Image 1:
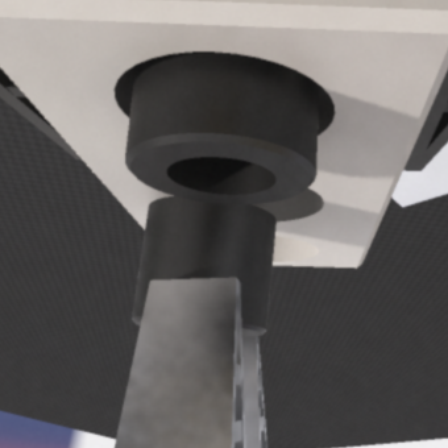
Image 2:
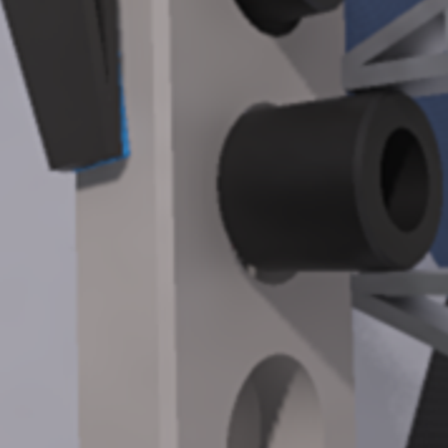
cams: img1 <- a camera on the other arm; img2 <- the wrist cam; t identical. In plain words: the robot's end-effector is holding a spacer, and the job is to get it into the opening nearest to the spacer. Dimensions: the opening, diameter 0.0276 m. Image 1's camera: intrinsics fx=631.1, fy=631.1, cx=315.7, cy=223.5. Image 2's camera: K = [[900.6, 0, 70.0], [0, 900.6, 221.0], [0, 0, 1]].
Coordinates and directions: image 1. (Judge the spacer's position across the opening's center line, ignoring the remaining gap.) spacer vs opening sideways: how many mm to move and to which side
6.4 mm, right
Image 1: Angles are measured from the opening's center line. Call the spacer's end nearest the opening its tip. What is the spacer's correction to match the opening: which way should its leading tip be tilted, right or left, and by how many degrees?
Left, 2.4 degrees
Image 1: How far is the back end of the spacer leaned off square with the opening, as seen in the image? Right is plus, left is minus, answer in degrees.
-2.4°
